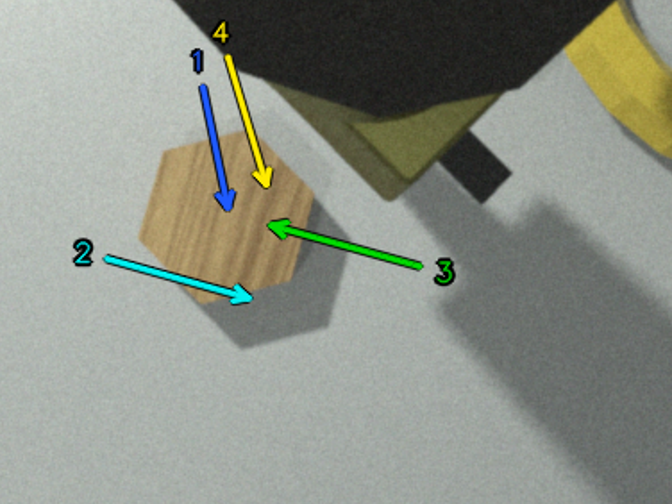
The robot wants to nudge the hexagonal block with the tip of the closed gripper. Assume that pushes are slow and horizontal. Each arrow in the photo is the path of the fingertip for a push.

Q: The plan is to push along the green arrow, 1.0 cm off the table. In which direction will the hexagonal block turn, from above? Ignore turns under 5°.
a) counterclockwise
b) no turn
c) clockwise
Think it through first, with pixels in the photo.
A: The push goes from [419, 266] to [271, 225].
In the photo, it goes mostly left.
The center of mass is at [228, 217].
The push's line passes through the center of mass.
Pushing left, through the center of mass, slides it with almost no turn.
Answer: b
